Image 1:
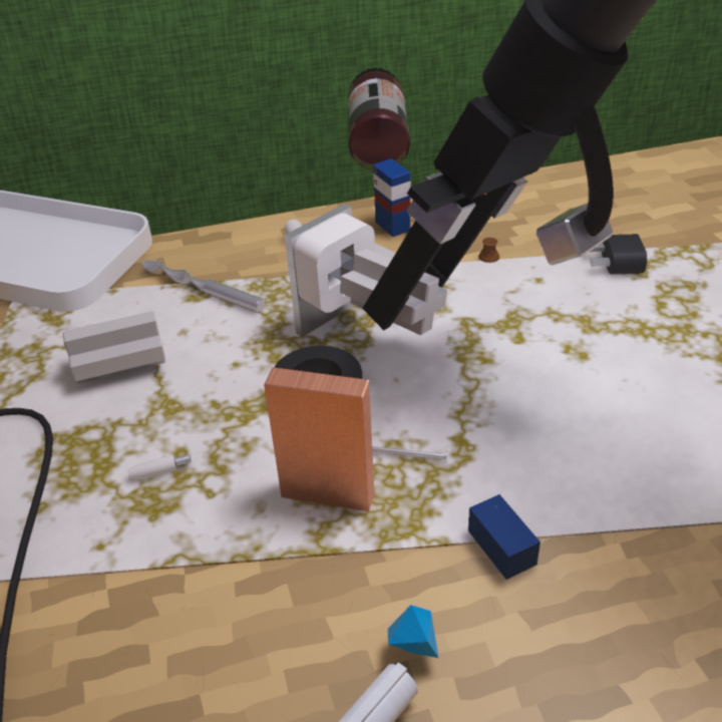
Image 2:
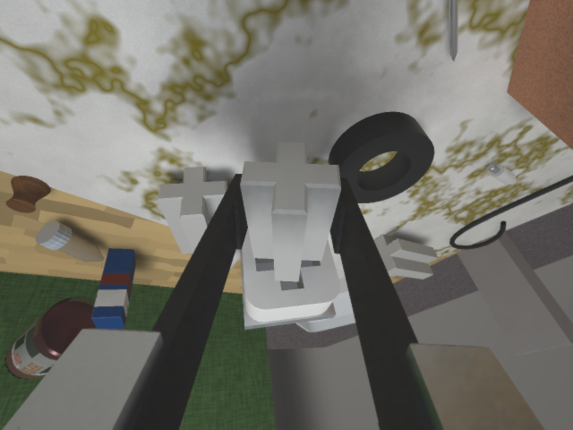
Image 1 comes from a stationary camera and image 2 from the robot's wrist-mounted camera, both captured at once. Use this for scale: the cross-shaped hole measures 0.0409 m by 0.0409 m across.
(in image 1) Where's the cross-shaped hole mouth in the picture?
x=348, y=270
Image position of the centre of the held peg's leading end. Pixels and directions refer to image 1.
x=357, y=275
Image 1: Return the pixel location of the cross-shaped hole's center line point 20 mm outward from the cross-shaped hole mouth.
x=367, y=280
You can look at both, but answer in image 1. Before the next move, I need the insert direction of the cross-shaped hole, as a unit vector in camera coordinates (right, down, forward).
[-0.69, -0.44, 0.57]
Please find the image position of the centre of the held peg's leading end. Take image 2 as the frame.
x=287, y=250
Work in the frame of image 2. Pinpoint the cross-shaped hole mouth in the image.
x=287, y=258
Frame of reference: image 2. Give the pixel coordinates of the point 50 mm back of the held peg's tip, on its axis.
x=290, y=199
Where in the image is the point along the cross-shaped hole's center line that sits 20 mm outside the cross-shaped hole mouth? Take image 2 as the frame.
x=291, y=242
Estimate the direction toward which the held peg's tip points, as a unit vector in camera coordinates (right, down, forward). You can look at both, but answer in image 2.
[-0.02, 0.58, 0.81]
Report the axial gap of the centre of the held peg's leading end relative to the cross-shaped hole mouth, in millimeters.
8.5 mm
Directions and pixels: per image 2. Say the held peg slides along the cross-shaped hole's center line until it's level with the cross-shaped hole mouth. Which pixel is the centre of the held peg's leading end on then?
x=286, y=256
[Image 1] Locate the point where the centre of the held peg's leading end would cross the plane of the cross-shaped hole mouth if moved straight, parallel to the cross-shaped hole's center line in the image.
x=349, y=271
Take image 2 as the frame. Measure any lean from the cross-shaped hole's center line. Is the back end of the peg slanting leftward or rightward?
It slants leftward.
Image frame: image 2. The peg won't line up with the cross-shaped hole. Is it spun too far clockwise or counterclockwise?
It's spun 11° too far clockwise.
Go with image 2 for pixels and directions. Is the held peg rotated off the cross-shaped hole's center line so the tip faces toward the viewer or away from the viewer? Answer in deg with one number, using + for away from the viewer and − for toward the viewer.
2
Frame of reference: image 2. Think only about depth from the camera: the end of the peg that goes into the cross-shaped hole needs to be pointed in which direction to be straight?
Toward the camera
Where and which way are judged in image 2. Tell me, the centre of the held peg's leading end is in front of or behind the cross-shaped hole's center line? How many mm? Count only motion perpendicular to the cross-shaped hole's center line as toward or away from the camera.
Behind, 0.9 mm
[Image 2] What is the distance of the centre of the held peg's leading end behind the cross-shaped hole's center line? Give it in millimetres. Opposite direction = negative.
0.9
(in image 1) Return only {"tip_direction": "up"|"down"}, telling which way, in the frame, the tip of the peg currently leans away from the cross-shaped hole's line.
{"tip_direction": "down"}
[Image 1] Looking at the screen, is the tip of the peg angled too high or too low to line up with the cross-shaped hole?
Too low
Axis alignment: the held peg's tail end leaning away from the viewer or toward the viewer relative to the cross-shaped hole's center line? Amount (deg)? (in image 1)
Away, 4°
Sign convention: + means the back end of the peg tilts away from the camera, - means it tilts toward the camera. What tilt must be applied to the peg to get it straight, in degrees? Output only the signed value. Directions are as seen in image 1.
-4
